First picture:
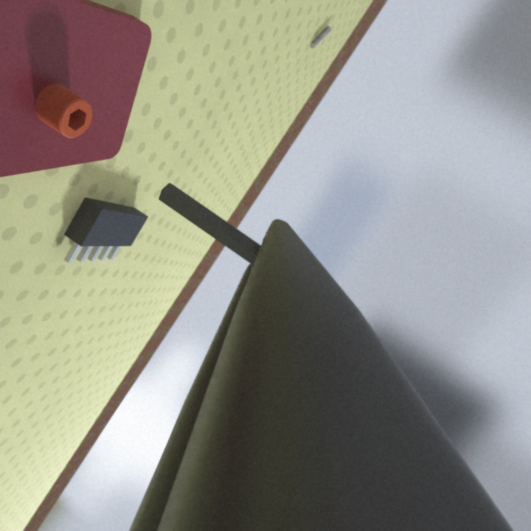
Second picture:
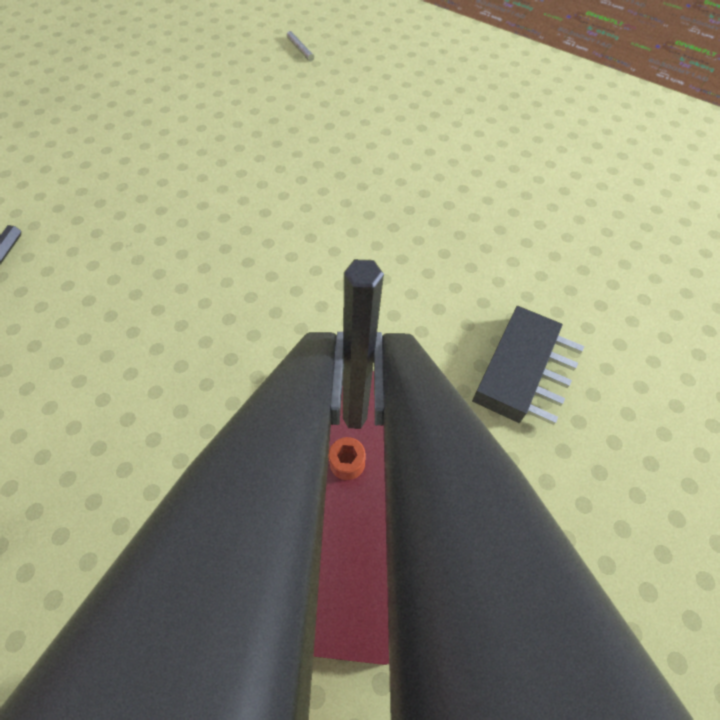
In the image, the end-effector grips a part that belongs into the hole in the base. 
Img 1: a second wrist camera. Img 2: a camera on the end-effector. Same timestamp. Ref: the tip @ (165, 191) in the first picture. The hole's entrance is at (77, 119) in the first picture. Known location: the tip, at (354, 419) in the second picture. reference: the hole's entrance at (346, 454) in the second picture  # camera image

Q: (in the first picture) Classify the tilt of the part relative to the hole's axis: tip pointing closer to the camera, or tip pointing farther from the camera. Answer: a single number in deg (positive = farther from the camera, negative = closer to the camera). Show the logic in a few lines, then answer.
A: Tip at (165, 191)
20 mm back along its center line: (225, 232)
If it were straight, that would be at (225, 231)
The difference has a component of 0.5 px farther from the camera
At about 0.84 px/mm, that's 0.5 / 0.84 = 0.6 mm
Its back end leans asin(0.6 / 20) = 2° that way, so its tip points closer to the camera
=> -2

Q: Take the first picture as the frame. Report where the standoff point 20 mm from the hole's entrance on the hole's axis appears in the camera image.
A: (135, 157)

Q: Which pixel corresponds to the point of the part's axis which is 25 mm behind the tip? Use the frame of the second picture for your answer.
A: (357, 372)

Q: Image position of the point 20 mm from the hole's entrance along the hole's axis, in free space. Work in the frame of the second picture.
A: (345, 430)

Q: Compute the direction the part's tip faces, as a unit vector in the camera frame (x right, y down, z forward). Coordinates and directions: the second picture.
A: [-0.04, 0.50, 0.87]

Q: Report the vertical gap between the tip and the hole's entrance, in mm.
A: 32.3

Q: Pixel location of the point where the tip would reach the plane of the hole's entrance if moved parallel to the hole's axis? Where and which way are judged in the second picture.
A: (356, 459)

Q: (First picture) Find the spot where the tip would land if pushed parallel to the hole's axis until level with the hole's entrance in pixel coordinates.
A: (71, 129)
